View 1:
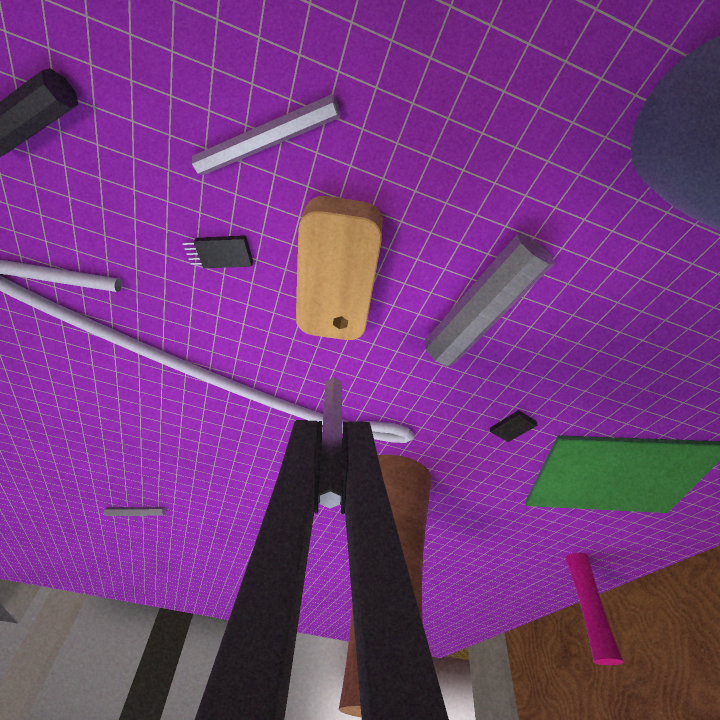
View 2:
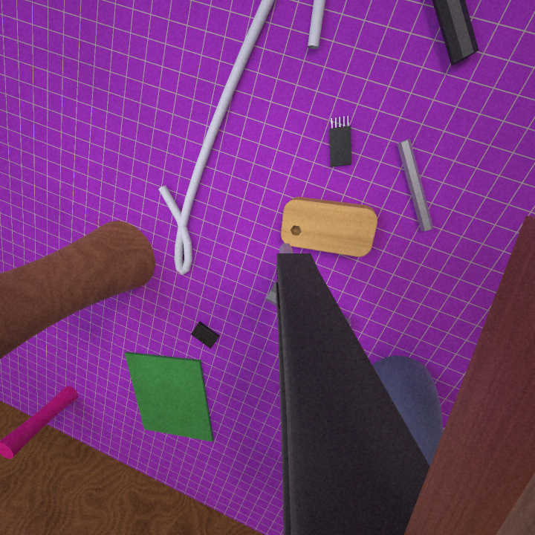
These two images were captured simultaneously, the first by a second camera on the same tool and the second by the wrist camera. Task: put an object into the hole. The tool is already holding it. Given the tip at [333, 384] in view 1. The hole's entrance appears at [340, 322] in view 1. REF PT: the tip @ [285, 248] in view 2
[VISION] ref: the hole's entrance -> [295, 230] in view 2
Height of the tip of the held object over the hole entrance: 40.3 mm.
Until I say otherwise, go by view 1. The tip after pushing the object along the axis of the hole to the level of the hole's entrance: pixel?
[342, 322]
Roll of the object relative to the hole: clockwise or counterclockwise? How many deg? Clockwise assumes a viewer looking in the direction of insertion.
Counterclockwise, 4 deg
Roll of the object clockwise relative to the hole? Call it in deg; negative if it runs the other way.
-4
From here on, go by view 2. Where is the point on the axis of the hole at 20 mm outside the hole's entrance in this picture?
[291, 237]
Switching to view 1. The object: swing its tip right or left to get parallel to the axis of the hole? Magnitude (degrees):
Right, 3 deg
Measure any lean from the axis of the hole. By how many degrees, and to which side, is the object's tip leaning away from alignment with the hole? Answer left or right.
3 degrees, left
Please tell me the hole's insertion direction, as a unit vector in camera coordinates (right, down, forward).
[0.08, -0.69, 0.72]
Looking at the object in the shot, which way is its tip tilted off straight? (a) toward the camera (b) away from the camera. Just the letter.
b
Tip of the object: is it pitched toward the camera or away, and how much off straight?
Away, 15°
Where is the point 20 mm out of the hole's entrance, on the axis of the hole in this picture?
[336, 351]
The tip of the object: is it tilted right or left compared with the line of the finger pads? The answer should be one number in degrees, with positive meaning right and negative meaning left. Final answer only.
0
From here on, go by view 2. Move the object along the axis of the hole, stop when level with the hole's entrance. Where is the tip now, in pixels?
[296, 232]
